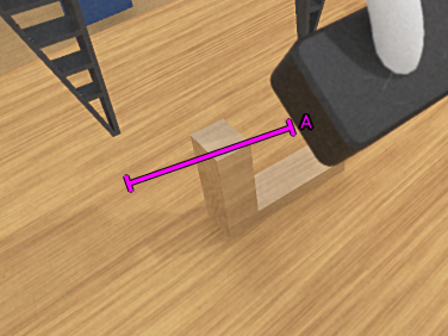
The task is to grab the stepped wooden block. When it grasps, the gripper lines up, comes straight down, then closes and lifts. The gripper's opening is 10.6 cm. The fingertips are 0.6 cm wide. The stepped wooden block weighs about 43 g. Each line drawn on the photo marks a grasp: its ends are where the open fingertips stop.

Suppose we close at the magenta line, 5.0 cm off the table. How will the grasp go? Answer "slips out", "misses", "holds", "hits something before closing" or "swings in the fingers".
holds
